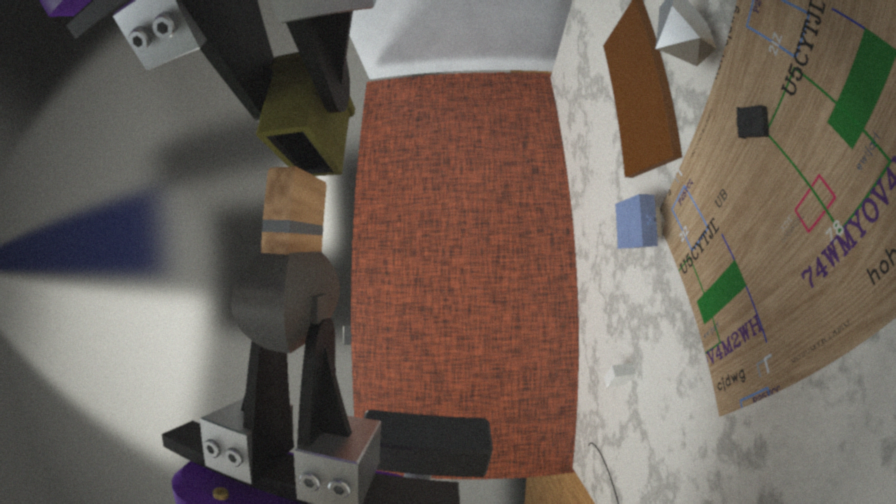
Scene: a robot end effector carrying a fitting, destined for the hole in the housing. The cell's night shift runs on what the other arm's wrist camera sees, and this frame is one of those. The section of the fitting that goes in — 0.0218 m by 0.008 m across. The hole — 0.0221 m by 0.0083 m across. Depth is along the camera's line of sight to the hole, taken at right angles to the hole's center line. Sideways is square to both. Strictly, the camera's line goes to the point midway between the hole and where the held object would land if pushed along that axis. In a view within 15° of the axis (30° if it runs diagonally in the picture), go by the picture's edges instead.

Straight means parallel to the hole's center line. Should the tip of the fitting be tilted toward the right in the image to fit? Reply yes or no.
yes

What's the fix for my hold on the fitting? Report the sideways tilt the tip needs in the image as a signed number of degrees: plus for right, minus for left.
2°

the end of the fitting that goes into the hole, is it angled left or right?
left

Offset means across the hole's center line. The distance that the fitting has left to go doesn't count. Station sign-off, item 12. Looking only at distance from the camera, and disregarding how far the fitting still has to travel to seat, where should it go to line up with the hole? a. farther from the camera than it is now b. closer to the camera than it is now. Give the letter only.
b

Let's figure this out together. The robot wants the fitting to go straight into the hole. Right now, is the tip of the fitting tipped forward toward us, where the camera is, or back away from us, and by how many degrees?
Forward toward us, 12 degrees.

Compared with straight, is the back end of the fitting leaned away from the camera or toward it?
Away from the camera

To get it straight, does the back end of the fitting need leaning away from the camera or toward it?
Toward the camera
